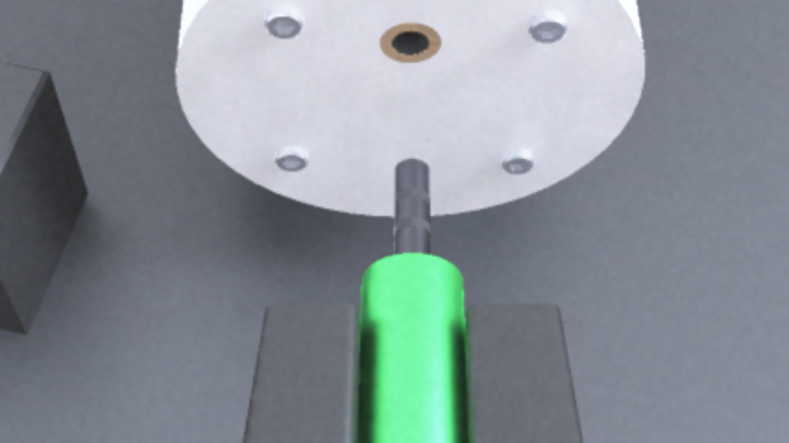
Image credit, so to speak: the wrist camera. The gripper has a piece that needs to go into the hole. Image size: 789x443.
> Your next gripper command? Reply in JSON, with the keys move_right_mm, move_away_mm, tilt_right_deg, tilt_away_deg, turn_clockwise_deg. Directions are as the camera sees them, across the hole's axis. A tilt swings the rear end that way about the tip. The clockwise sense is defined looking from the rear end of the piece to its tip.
{"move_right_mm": 0.1, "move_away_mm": -0.2, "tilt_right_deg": 1, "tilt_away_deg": 4, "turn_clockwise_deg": 0}
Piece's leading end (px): (412,165)
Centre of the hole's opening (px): (410,43)
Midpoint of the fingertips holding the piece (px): (412,331)
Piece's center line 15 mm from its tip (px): (412,291)
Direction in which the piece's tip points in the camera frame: [0.01, -0.79, 0.62]
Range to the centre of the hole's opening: 12.9 cm
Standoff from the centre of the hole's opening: 16 mm
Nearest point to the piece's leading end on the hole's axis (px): (413,164)
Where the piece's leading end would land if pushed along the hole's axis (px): (409,44)
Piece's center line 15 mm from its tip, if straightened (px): (415,297)
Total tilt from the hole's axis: 4.4°
